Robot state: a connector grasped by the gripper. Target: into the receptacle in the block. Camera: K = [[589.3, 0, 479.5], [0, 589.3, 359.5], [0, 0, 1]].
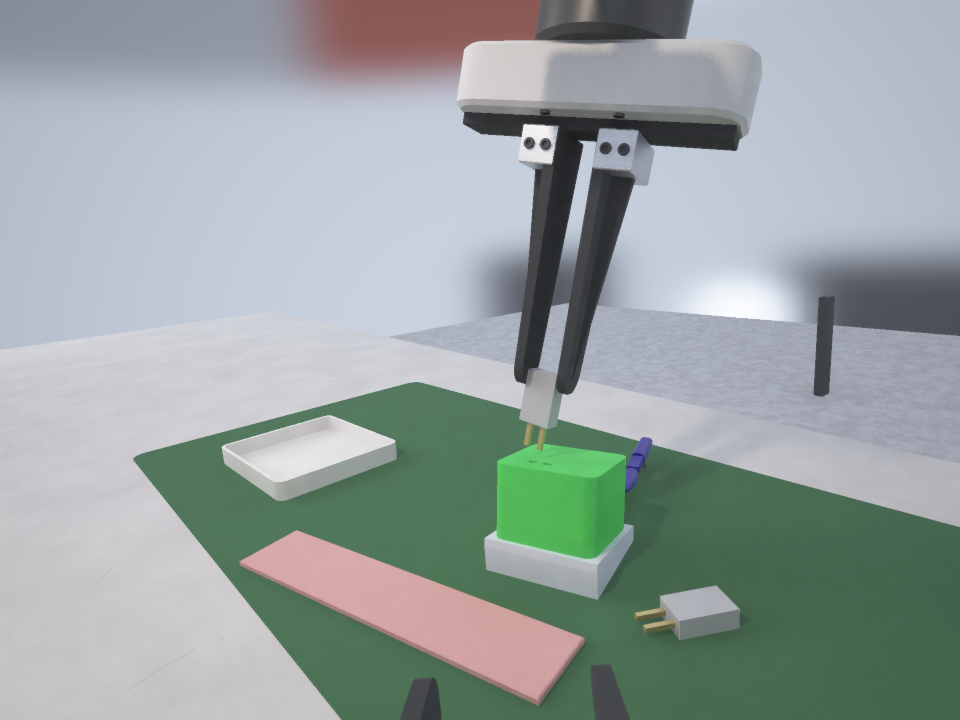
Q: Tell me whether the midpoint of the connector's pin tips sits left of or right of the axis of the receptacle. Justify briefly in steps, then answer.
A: Tip at [533, 447], receptacle at [540, 462]
Gap along the axis ≈ 5.5 mm
Pushed straight in, it lands at [532, 457]
Its miss has a component of 7.3 px left
Scale that way ≈ 1.99 px/mm
Offset = 7.3 / 1.99 = 3.7 mm
Final answer: Left

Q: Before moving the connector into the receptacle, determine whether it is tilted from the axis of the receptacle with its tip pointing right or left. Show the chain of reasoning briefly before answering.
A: Tip at [533, 447]
30 mm back along its center line: [543, 391]
If it were straight, that would be at [534, 389]
The difference has a component of 9.4 px right
At about 1.98 px/mm, that's 9.4 / 1.98 = 4.7 mm
Its tail end leans asin(4.7 / 30) = 9° that way, so its tip points left
Final answer: Left

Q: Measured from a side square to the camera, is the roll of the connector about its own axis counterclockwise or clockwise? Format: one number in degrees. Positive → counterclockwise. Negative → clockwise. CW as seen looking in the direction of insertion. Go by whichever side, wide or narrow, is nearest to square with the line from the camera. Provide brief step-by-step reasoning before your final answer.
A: Across its tip, its midline runs from [524, 444] to [541, 450]
Square to the camera, that would run from [523, 445] to [543, 449]
So it's rolled about 30° clockwise
Final answer: -30

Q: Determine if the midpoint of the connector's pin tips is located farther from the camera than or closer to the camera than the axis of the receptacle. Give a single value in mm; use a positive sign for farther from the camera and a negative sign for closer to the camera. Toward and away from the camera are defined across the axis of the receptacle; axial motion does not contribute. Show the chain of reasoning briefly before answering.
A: Tip at [533, 447], receptacle at [540, 462]
Gap along the axis ≈ 5.5 mm
Pushed straight in, it lands at [532, 457]
Its miss has a component of 4.4 px farther from the camera
Scale that way ≈ 0.5 px/mm
Offset = 4.4 / 0.5 = 8.8 mm
Final answer: 8.8
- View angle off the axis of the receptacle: 75°
